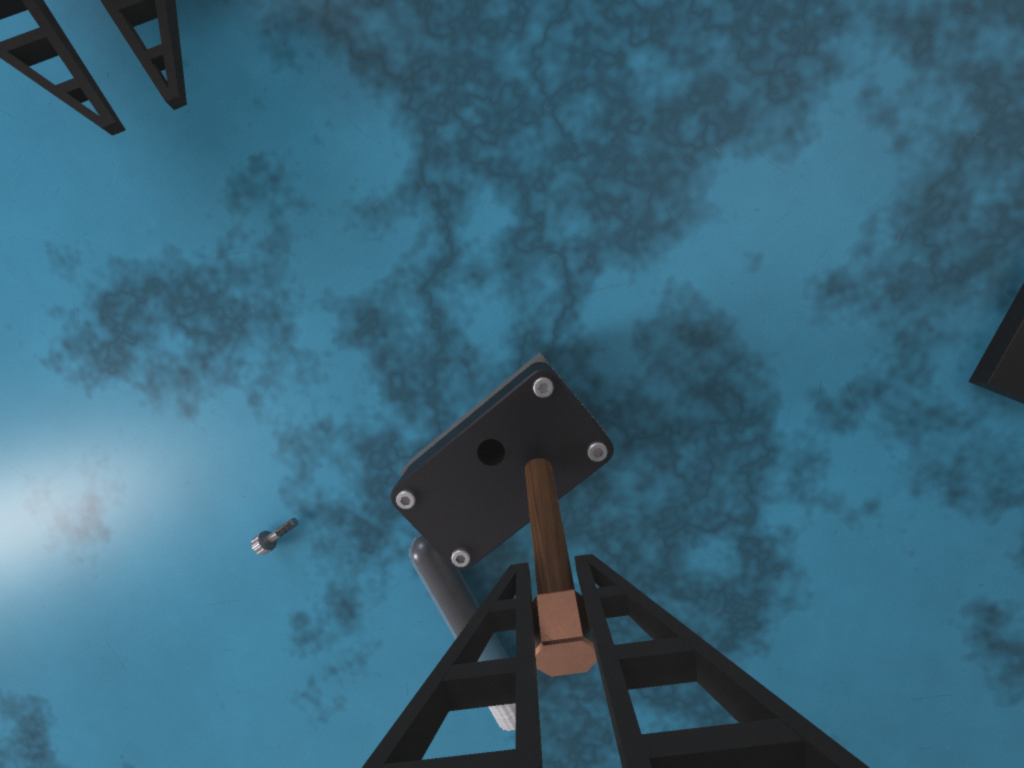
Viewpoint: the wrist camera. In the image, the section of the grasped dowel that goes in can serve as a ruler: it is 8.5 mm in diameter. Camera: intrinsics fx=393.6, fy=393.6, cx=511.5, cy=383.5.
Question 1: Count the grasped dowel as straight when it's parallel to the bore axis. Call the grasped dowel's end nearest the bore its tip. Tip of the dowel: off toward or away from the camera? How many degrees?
Toward, 21°
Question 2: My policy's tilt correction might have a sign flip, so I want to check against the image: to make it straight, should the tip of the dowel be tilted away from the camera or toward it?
The tip should be tilted away from the camera.
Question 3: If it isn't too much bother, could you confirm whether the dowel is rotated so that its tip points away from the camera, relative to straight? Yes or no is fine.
No
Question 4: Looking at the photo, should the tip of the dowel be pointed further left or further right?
It should be pointed further right.
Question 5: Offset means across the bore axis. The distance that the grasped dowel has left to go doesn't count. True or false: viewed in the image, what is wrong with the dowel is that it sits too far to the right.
True
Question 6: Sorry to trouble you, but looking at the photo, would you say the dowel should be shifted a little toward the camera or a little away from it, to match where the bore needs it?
toward
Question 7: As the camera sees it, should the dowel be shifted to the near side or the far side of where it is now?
the near side
